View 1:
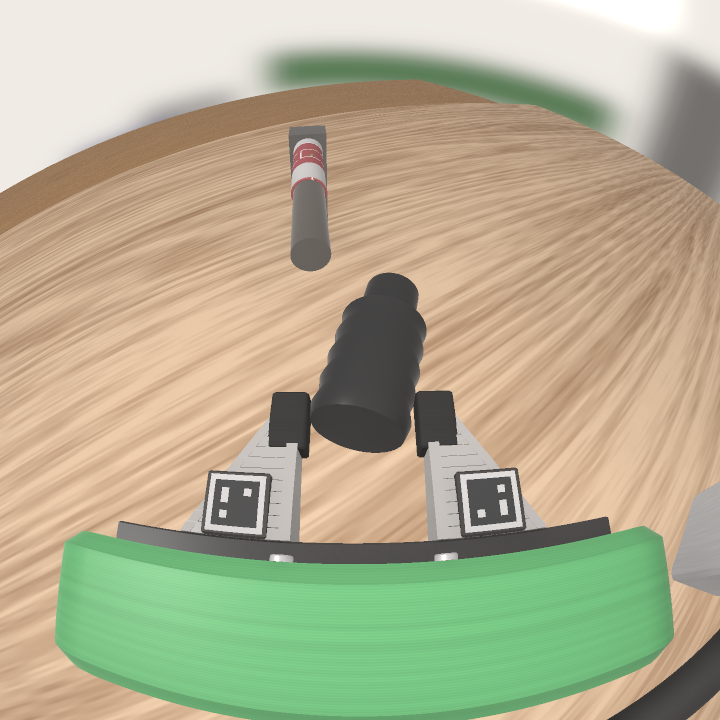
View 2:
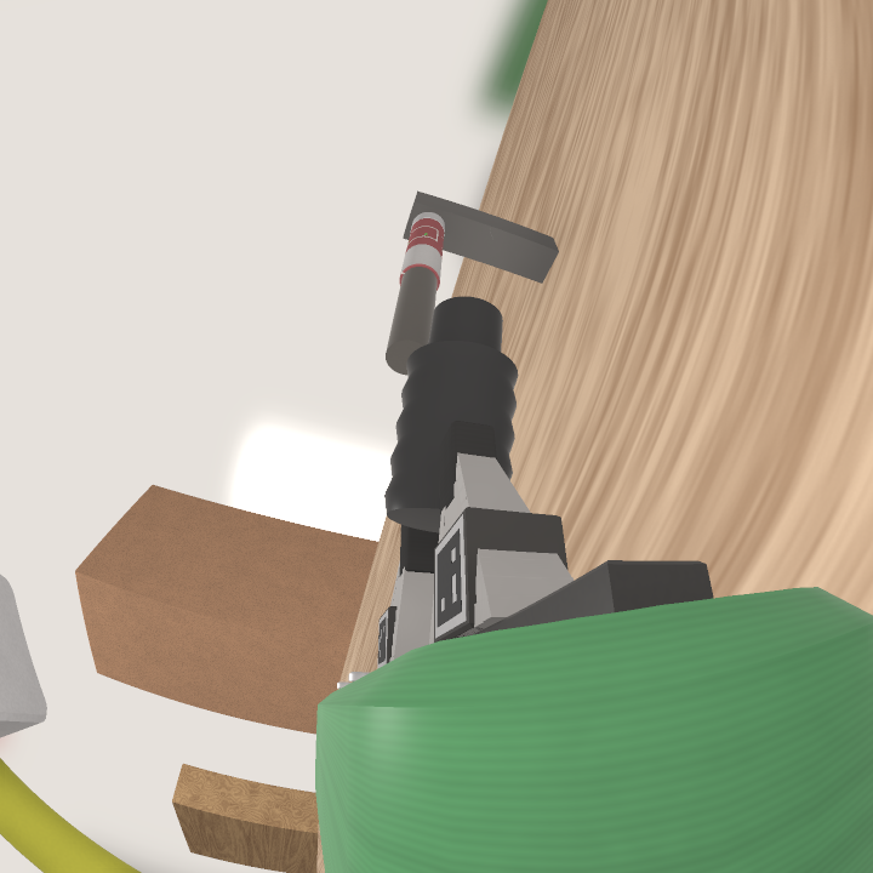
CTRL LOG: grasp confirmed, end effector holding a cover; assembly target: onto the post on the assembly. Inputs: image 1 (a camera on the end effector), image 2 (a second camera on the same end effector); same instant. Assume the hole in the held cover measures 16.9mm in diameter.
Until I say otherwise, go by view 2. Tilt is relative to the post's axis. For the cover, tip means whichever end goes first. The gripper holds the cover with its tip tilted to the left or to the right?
The tip is tilted to the right.

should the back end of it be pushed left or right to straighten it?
right

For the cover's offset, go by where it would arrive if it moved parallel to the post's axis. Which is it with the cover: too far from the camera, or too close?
Too close to the camera, 27 mm.

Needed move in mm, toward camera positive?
-27 mm

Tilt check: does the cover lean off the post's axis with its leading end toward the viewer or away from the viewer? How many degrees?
Toward, 20 degrees
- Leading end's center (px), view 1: (392,293)
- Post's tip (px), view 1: (310,255)
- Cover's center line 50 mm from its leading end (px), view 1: (364,402)
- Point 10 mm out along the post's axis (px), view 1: (311,270)
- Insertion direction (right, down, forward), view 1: [-0.12, -0.77, 0.63]
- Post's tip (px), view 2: (407,358)
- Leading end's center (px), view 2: (467,318)
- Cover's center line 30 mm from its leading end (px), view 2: (457,410)
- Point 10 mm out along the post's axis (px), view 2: (404,376)
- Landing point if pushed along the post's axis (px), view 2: (467,296)
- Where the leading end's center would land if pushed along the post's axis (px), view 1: (387,273)

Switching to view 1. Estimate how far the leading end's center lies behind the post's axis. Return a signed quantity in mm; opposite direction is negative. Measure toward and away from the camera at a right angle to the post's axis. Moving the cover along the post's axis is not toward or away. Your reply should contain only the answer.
+15

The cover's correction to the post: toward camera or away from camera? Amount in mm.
Toward camera, 15 mm.
